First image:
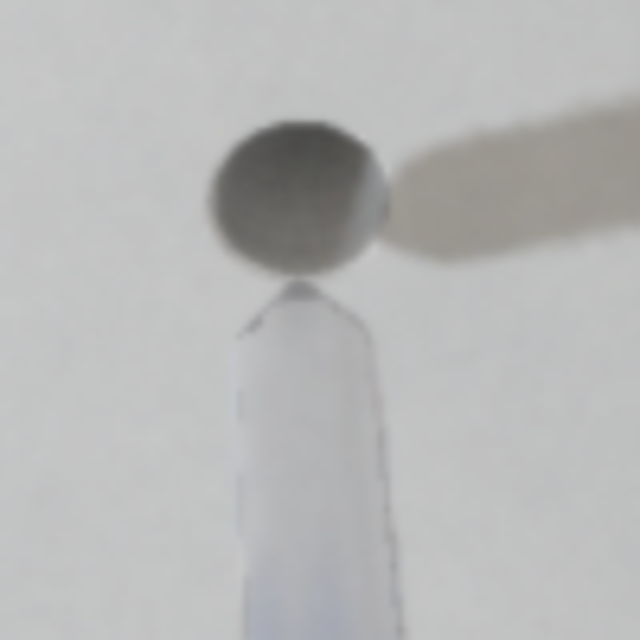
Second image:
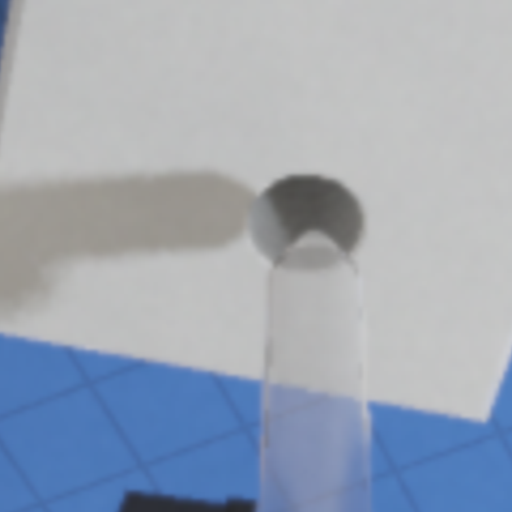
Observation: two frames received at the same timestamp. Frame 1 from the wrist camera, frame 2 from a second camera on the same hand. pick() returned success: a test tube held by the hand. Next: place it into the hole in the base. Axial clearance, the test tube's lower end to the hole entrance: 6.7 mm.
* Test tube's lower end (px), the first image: [299, 294]
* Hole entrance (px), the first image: [301, 202]
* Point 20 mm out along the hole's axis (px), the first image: [305, 375]
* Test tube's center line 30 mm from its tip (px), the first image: [320, 593]
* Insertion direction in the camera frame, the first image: [0.00, -0.47, 0.88]
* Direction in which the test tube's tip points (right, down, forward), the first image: [-0.02, -0.47, 0.88]
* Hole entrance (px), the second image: [305, 226]
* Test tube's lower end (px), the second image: [314, 239]
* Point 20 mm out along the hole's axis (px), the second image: [310, 345]
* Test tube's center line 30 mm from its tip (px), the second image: [315, 436]
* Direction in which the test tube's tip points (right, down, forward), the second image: [-0.01, -0.57, 0.82]
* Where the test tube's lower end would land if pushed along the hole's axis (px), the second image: [312, 202]
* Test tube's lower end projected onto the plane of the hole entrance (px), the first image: [298, 240]

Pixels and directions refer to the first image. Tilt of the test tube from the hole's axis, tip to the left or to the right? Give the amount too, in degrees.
Left, 1°

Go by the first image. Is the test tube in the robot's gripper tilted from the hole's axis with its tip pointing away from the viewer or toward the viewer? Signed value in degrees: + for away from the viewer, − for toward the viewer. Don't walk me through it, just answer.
0

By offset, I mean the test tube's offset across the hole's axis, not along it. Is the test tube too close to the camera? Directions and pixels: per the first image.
No.

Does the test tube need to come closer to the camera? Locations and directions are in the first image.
Yes.

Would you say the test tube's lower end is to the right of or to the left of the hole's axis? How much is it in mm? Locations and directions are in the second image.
Right, 0.8 mm
